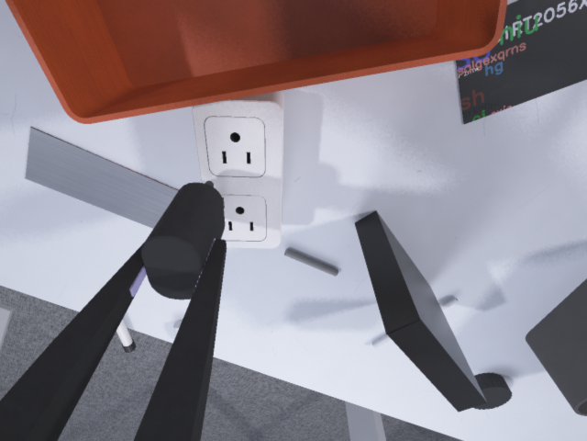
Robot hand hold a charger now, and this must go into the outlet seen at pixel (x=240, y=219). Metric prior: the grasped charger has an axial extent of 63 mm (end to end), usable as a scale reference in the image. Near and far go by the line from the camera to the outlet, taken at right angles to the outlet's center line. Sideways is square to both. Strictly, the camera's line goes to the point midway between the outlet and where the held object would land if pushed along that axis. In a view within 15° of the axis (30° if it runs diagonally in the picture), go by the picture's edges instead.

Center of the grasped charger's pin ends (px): (210, 193)
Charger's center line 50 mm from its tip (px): (183, 250)
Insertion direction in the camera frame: [-0.01, -0.55, 0.83]
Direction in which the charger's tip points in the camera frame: [0.03, -0.55, 0.83]
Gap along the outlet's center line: 0.002 m
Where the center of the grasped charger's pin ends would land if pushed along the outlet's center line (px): (211, 191)
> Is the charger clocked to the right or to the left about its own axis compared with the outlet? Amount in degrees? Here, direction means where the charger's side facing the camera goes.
0°
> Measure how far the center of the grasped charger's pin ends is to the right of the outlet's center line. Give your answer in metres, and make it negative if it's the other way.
-0.020
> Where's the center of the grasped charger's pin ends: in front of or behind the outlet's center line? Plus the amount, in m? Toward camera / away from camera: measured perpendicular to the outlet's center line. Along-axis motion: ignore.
In front, 0.012 m
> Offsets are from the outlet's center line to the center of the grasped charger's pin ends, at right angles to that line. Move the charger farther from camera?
Yes
